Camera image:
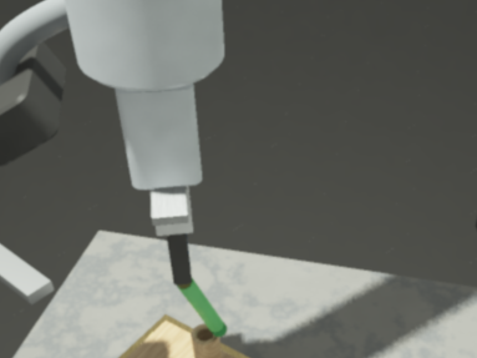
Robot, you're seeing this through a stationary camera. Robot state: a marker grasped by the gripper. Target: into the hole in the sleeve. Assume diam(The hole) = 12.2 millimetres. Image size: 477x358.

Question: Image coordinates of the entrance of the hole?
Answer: (204, 333)

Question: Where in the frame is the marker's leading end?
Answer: (220, 330)

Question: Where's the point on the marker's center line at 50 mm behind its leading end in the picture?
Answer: (196, 298)

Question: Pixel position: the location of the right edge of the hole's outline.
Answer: (213, 332)

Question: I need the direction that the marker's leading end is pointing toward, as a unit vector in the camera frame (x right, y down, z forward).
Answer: [0.22, 0.51, 0.83]

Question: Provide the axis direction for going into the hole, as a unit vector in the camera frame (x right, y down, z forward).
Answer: [-0.01, 0.72, 0.69]

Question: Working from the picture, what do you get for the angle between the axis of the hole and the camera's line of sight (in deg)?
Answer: 42°

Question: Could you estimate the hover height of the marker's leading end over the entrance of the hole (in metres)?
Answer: 0.0018 m

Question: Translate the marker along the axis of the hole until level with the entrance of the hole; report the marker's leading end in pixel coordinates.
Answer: (220, 332)

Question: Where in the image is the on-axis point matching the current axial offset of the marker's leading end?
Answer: (204, 331)

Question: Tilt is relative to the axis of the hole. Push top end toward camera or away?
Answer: away

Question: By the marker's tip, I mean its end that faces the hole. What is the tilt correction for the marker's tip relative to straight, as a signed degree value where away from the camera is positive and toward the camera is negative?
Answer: -12°

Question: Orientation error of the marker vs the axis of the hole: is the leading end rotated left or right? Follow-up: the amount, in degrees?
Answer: Right, 16°

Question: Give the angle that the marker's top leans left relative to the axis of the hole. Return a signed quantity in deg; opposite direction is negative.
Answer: 16

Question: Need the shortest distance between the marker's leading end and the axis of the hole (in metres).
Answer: 0.0116 m
